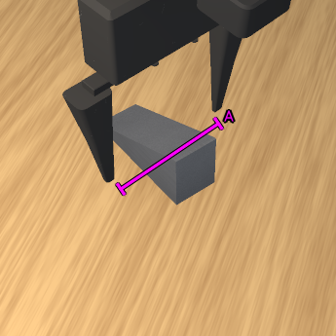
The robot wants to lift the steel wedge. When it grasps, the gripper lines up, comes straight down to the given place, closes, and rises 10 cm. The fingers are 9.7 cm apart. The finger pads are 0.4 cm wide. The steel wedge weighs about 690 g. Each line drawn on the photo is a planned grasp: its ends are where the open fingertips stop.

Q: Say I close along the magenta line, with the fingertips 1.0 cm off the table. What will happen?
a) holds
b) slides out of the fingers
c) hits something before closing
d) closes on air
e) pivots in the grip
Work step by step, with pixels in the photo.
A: Open fingertips: [120, 189] and [218, 123]
Way in: clear.
The fingers overlap it by 2.4 cm from their tips.
Width at the pads: 3.5 cm
Once gripped, the pads press on it head-on.
Weight: about 690 g
Center of mass: [166, 150], 0.2 cm horizontally from the middle of where it's gripped
The pads can hold that.
Answer: a
